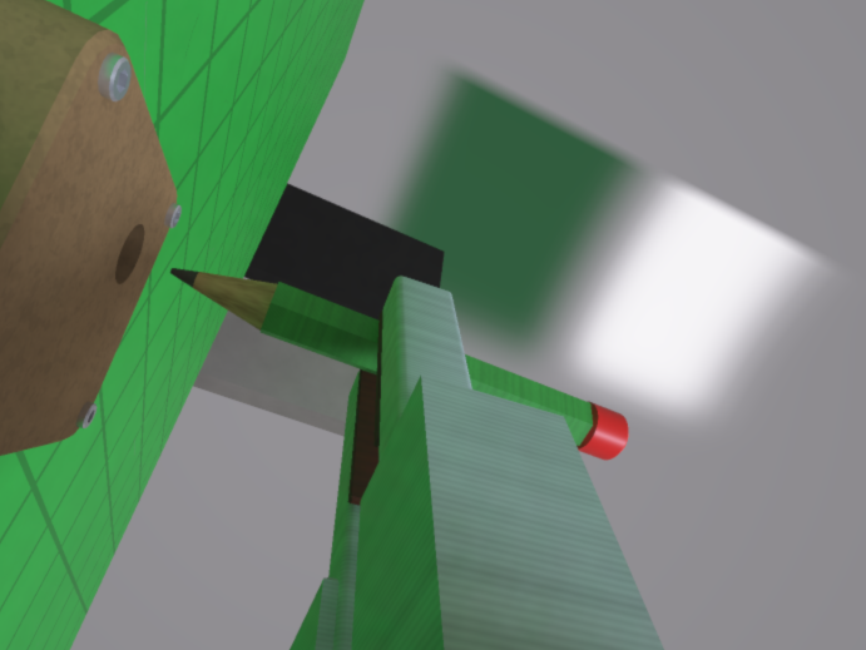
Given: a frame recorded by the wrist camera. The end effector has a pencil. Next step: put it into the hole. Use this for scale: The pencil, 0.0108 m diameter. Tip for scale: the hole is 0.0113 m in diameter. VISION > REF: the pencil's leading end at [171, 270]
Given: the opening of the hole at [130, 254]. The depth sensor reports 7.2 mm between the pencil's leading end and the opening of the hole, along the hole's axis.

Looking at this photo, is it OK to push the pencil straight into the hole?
Yes. It's lined up and straight, so push it straight in.

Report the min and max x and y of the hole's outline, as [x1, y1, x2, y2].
[115, 224, 144, 284]

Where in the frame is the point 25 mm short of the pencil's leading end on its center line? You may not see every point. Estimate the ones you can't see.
[304, 320]

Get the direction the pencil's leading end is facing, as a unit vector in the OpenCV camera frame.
[-0.91, -0.35, -0.22]

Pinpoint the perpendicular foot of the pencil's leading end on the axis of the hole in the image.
[171, 269]

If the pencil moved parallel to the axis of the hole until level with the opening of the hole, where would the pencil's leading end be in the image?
[130, 255]

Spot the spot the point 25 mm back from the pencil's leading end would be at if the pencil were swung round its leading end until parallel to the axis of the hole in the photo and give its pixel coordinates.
[304, 320]
